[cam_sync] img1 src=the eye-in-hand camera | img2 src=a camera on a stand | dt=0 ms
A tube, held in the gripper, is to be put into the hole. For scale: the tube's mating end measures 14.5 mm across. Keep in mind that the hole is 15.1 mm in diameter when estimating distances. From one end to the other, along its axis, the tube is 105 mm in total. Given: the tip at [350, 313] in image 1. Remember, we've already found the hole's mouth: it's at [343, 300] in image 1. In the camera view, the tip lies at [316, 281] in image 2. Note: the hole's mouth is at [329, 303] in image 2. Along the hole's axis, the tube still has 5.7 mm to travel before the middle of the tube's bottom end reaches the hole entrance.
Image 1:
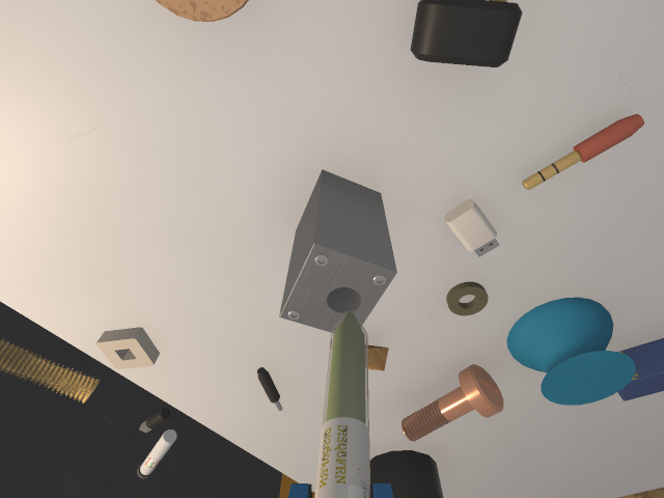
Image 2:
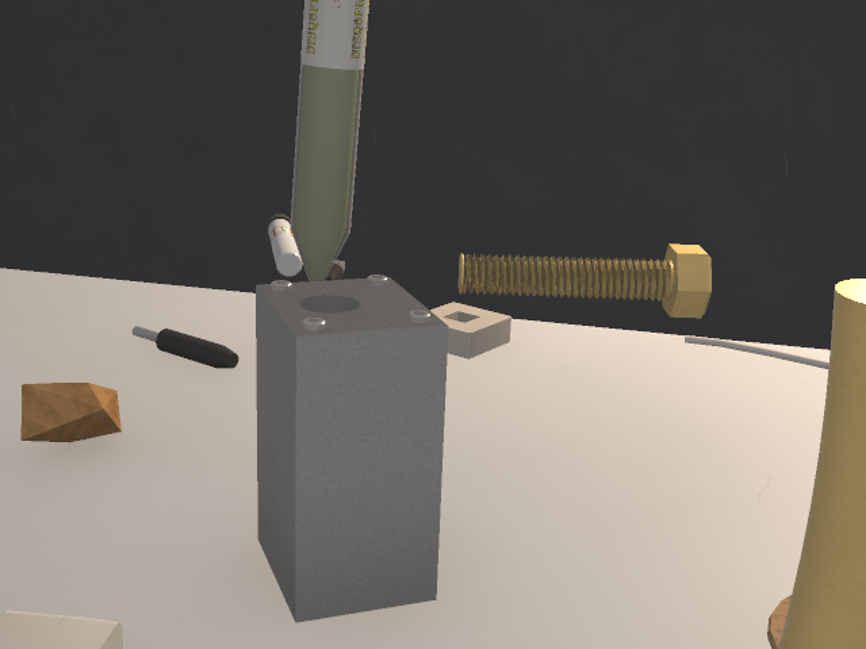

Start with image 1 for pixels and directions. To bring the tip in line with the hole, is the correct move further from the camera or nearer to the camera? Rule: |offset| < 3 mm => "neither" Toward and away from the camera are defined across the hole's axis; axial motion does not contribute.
neither
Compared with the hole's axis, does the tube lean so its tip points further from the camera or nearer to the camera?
Further
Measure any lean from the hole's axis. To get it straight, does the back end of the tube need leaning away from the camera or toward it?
Away from the camera
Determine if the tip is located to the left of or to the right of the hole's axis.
Right
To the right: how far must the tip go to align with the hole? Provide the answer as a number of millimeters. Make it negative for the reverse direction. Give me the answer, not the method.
-3
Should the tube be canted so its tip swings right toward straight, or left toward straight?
Left
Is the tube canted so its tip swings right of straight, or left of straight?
Right
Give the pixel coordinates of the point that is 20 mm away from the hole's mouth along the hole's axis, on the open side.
[344, 336]
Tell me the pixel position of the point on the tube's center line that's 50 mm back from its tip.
[345, 425]
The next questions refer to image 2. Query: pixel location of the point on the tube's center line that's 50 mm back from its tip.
[331, 74]
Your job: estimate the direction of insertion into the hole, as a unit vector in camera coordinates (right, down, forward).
[-0.04, 0.95, 0.30]
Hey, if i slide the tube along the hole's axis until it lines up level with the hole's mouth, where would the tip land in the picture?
[316, 303]
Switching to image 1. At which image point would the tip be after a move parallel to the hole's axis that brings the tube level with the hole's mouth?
[349, 304]
